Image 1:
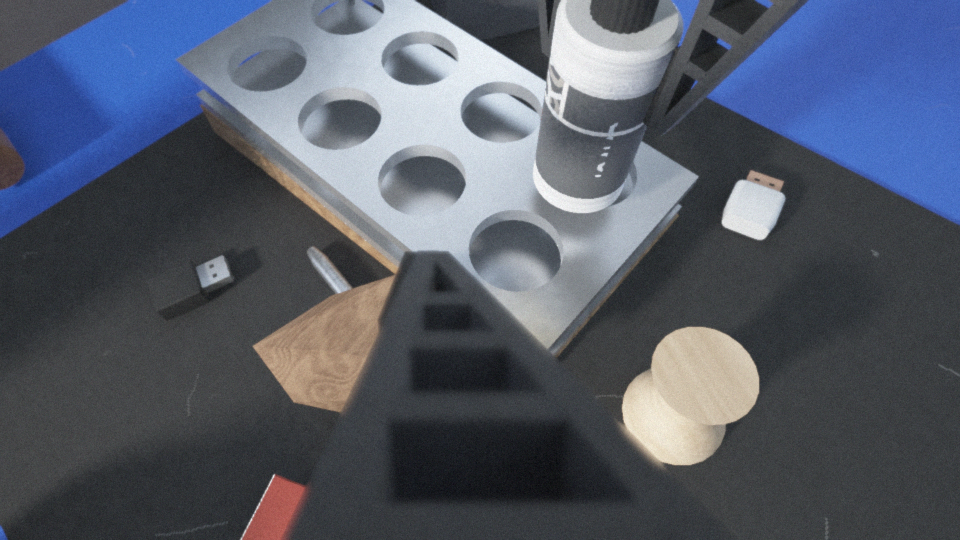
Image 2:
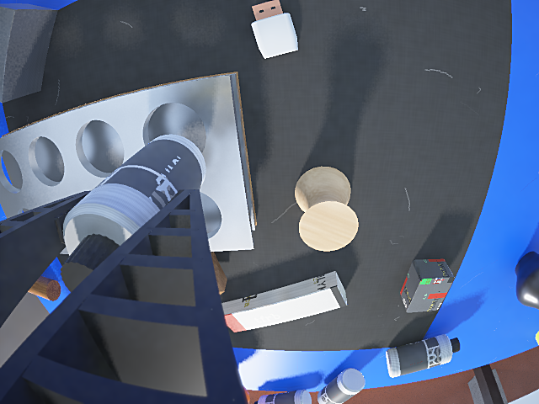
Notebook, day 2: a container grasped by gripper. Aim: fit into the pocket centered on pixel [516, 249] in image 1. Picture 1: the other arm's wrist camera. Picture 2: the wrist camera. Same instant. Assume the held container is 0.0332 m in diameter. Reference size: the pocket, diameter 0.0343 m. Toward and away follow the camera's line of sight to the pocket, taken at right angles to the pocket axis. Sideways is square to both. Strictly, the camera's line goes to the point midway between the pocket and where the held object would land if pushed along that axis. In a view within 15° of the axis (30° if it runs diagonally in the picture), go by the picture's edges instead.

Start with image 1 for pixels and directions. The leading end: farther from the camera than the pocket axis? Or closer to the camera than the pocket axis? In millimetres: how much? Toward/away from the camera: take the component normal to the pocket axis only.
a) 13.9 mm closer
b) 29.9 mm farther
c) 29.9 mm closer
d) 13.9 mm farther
b
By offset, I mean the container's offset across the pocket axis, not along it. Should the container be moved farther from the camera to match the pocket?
No
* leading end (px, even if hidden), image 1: (577, 178)
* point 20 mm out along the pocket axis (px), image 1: (520, 218)
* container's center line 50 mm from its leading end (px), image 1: (605, 71)
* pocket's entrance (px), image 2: (192, 216)
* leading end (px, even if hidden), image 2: (174, 166)
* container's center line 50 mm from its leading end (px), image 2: (131, 221)
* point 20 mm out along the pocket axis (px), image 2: (183, 237)
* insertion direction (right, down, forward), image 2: [0.00, -0.48, 0.88]
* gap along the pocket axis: 8.2 mm
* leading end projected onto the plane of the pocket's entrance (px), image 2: (179, 160)
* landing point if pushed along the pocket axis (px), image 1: (573, 192)
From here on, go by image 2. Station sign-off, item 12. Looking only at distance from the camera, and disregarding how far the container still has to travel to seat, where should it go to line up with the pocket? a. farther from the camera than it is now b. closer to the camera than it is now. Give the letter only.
a
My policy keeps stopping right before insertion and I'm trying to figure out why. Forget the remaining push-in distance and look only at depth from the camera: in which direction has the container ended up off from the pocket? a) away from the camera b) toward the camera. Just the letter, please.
b
